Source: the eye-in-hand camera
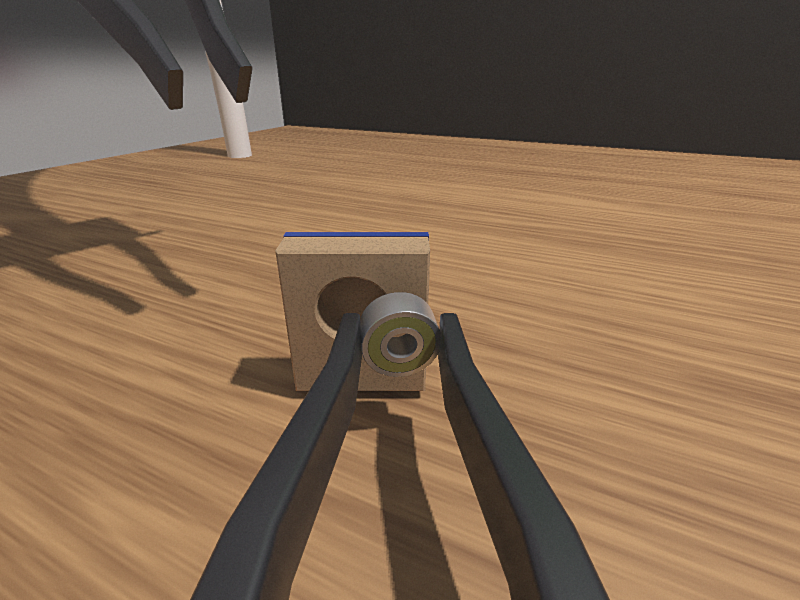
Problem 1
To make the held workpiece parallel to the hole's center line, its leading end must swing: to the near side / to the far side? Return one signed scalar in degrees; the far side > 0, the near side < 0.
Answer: 1.3

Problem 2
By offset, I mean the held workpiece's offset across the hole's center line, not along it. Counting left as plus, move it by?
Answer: 18 mm

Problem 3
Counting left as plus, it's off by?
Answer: -18 mm

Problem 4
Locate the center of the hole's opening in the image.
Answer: (353, 311)

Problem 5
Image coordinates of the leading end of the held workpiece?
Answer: (396, 325)

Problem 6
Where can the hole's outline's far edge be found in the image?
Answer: (351, 342)

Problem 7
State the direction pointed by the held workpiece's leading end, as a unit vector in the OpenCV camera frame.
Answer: [-0.15, -0.51, 0.85]

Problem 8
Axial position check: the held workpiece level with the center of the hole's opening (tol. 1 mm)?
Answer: No

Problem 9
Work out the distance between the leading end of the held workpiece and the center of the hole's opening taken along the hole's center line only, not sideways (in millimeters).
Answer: 10 mm

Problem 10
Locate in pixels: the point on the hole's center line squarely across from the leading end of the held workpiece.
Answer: (351, 324)

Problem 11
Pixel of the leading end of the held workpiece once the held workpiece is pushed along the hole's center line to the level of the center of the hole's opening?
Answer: (397, 312)
